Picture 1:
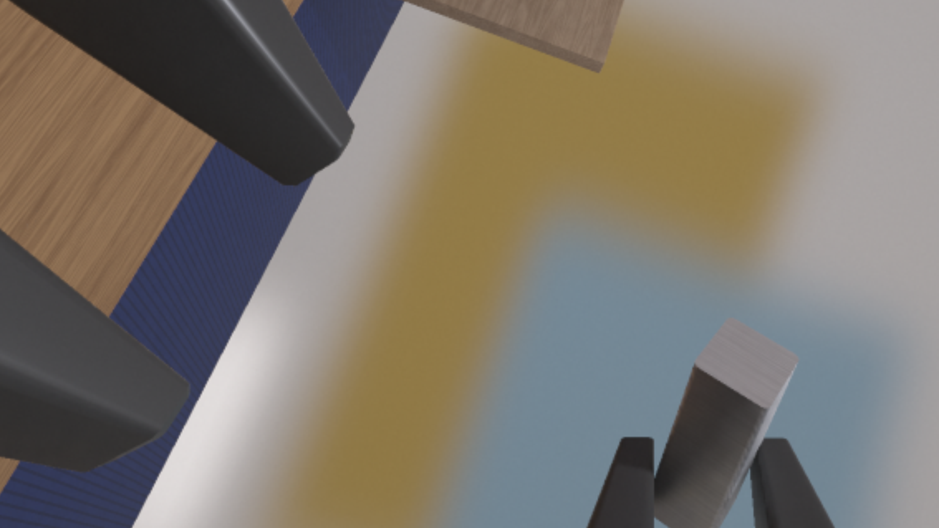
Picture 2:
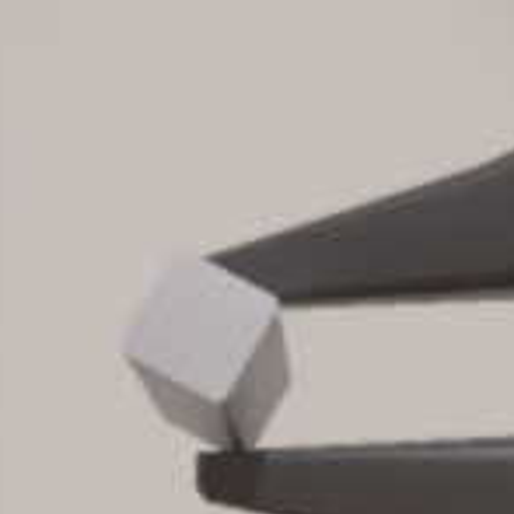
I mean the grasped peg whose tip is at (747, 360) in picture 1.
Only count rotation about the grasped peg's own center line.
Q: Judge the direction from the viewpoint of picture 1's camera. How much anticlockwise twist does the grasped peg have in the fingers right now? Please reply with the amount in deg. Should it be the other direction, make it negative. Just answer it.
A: -31.3
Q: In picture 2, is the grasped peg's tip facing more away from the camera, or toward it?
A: toward
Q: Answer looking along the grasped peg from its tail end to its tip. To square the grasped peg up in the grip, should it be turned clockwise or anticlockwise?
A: clockwise
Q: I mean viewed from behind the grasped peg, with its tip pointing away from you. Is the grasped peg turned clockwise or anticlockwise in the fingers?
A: anticlockwise
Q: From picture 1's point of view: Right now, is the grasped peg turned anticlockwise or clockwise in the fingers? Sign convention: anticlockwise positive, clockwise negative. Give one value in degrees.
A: -31.3
